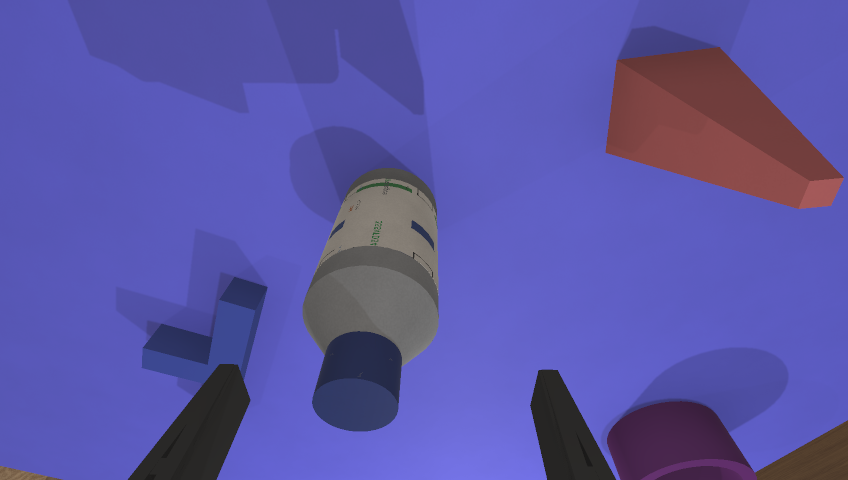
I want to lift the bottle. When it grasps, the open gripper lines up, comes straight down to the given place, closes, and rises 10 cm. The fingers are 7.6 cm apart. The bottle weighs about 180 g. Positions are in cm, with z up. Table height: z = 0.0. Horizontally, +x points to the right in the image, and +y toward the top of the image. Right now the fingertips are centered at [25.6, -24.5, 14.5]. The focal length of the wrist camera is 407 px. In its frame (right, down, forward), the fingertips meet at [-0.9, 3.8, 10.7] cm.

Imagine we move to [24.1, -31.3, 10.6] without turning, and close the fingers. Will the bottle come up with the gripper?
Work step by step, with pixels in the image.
Open fingertips: [282, 410] and [457, 413]
Their height above the table: 10.6 cm
Way in: clear.
Between the pads: nothing. They close 1.7 cm to the side of it.
Answer: No.

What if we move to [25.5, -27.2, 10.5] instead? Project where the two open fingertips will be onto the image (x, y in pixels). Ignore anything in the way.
[300, 342] and [498, 345]

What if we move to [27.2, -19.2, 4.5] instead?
[350, 89] and [541, 91]
